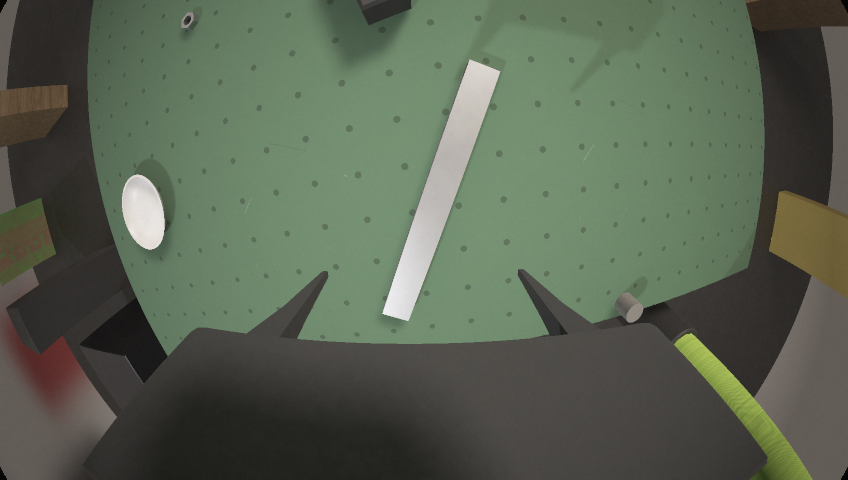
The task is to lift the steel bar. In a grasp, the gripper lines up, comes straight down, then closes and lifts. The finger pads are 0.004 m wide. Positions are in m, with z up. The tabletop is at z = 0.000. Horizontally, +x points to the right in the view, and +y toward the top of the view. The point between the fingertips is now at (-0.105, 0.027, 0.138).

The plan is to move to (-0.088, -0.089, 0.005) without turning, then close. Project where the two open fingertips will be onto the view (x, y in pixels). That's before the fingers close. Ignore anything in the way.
(390, 315) and (483, 313)

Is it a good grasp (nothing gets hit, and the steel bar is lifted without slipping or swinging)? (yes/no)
no
